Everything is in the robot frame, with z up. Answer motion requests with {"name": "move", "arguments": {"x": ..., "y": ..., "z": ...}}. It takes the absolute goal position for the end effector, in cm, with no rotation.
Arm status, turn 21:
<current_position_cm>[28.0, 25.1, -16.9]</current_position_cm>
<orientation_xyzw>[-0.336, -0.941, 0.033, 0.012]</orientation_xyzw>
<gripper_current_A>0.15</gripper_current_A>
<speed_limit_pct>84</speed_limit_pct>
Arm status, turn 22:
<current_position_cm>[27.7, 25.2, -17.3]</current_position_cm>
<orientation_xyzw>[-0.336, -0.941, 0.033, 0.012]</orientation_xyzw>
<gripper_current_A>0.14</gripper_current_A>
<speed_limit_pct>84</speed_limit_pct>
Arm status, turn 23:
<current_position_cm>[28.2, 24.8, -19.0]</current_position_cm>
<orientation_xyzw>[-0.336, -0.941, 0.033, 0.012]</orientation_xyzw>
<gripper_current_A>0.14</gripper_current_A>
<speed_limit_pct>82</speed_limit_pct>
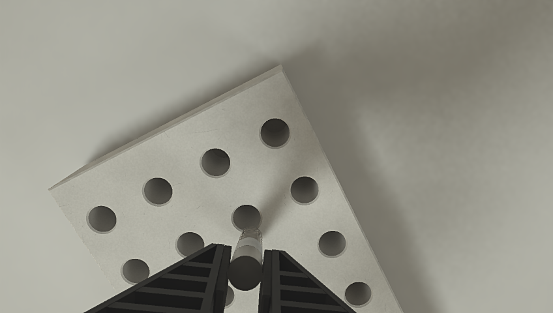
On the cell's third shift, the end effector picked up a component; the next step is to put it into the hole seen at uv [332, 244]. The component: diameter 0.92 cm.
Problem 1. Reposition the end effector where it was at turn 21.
{"name": "move", "arguments": {"x": 28.0, "y": 25.1, "z": -16.9}}
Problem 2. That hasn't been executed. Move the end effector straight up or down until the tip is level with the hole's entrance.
{"name": "move", "arguments": {"x": 28.2, "y": 24.8, "z": -19.3}}
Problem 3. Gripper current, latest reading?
0.14 A
